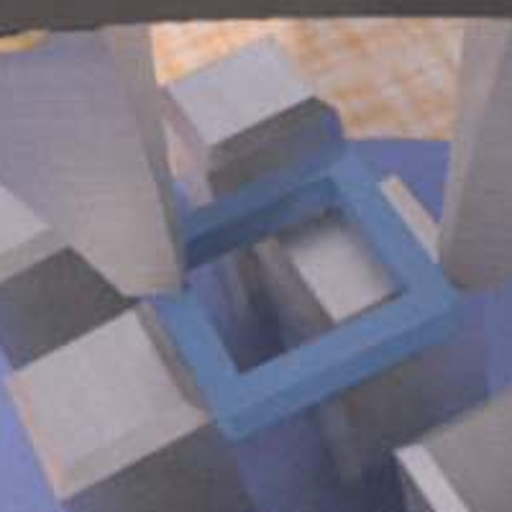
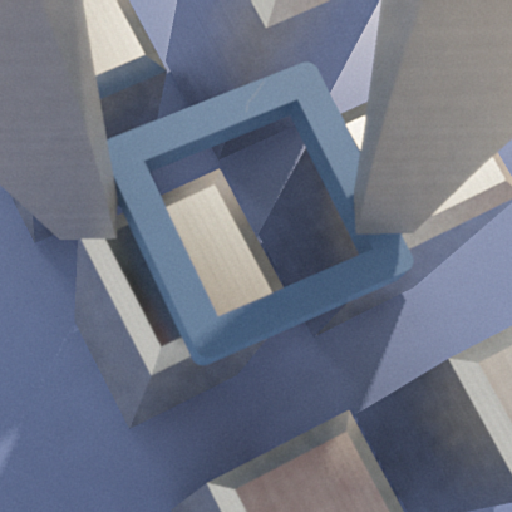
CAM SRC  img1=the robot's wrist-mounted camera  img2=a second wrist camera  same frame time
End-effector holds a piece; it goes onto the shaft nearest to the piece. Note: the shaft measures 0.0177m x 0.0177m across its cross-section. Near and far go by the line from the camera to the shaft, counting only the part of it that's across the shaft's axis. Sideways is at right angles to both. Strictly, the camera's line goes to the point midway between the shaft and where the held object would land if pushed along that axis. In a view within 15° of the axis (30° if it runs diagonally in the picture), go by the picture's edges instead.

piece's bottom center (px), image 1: (294, 295)
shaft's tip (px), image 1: (361, 248)
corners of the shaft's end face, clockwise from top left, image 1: (274, 236), (385, 180), (451, 261), (335, 322)
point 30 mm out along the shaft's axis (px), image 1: (314, 29)
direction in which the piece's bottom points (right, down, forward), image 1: [0.18, 0.52, 0.84]
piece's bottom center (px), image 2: (252, 218)
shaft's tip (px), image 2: (188, 264)
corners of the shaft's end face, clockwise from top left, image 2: (103, 235), (214, 184), (272, 293), (160, 347)
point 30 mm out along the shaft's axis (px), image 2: (227, 163)
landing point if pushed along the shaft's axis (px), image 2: (252, 218)
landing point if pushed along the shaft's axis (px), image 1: (294, 296)
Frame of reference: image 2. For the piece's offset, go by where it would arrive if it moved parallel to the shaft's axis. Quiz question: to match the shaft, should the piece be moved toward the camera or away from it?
Toward it
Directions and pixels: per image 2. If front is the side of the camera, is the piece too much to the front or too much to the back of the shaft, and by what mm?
Too much to the back, 8 mm.
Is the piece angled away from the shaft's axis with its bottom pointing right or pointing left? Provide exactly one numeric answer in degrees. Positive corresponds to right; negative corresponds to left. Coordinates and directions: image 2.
0.0
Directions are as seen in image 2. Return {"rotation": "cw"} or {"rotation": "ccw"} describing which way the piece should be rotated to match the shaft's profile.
{"rotation": "ccw"}
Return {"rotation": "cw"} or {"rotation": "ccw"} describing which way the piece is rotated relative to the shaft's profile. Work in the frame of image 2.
{"rotation": "cw"}
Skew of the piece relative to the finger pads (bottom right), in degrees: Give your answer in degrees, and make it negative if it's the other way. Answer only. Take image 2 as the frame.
-8.8
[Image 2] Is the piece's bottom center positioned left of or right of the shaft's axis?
right
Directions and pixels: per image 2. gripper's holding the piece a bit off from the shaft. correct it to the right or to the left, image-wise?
to the left
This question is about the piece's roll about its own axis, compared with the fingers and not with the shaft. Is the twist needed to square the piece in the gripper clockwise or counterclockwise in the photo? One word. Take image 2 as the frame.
clockwise
